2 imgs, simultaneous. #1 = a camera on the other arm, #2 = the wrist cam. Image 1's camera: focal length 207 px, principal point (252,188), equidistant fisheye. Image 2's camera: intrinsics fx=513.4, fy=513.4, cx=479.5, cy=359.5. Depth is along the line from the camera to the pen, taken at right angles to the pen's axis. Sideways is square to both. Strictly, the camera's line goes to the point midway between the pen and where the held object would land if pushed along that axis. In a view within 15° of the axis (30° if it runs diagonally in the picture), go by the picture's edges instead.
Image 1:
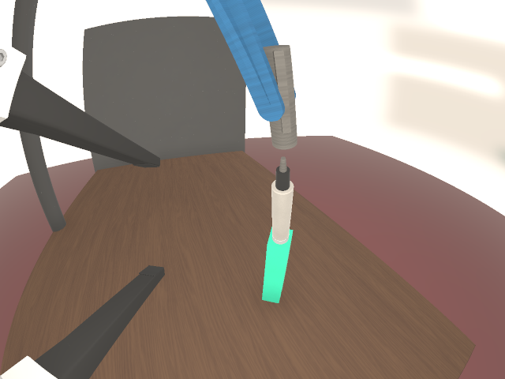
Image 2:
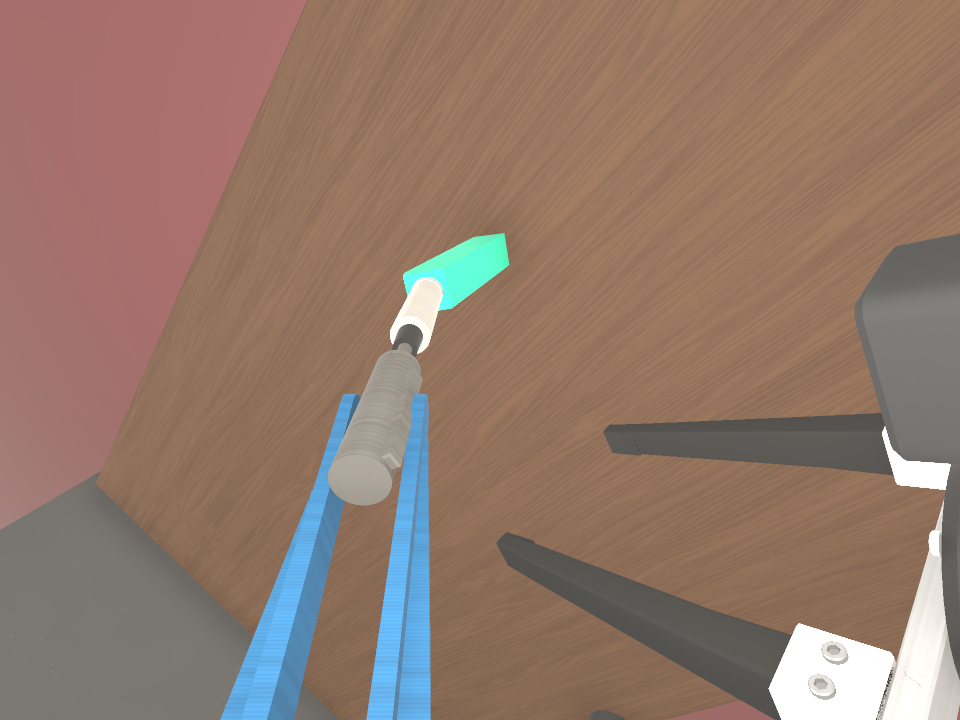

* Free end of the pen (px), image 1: (283,158)
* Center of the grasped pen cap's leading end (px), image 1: (284,143)
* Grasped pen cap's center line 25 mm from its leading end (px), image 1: (280,101)
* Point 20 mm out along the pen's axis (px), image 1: (283,129)
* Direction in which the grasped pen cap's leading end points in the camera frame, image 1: [0.16, 0.72, 0.68]
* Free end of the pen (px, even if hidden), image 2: (400,359)
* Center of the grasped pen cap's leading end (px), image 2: (398,369)
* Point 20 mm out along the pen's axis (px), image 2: (391,383)
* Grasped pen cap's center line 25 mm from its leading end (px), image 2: (383,412)
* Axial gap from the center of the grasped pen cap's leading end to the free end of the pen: 12.0 mm
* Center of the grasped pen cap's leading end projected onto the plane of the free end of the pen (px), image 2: (403,356)
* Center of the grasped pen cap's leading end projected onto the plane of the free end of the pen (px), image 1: (284,159)
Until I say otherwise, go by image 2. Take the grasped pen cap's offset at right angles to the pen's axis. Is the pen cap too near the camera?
Yes
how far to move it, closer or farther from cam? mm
farther, 1.4 mm
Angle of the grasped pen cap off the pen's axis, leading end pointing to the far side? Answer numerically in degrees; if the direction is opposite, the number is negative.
-5
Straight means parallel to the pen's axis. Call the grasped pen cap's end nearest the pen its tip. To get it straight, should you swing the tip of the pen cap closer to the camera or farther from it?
farther
